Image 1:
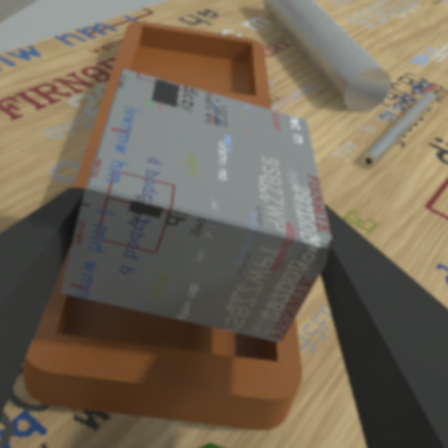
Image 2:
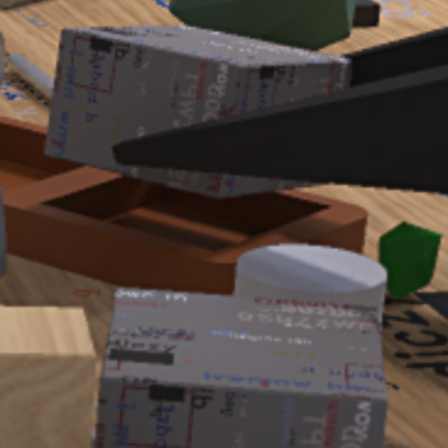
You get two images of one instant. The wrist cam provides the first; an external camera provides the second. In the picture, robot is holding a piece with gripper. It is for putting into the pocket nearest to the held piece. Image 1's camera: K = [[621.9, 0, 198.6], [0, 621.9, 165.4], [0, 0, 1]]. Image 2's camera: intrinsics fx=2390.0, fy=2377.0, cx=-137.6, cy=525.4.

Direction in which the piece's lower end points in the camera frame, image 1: [-0.28, 0.78, 0.56]
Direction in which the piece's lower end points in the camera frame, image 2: [-0.11, 0.94, 0.32]
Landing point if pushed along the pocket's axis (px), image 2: (185, 204)
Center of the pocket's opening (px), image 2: (186, 204)
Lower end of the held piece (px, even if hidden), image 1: (180, 243)
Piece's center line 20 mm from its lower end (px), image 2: (200, 97)
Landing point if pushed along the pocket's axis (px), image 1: (175, 267)
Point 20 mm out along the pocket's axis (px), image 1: (184, 216)
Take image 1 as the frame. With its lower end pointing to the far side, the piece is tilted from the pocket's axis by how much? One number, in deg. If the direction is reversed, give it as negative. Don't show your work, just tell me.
-1
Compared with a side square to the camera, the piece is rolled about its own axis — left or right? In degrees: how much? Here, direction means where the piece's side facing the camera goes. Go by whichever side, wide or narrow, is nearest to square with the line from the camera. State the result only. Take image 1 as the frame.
10° right
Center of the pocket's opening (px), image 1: (175, 268)
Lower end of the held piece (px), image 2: (188, 170)
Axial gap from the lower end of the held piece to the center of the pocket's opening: 9.7 mm
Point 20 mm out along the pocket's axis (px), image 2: (192, 133)
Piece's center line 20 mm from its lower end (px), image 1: (199, 189)
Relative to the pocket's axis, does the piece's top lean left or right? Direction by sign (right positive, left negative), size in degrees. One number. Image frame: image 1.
8
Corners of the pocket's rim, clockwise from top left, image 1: (94, 194), (266, 218), (278, 362), (55, 333)
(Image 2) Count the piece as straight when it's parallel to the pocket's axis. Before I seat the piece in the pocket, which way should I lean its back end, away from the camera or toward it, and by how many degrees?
Toward the camera, by 7 degrees.
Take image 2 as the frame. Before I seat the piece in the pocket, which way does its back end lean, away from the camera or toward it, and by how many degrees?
Away from the camera, by 7 degrees.
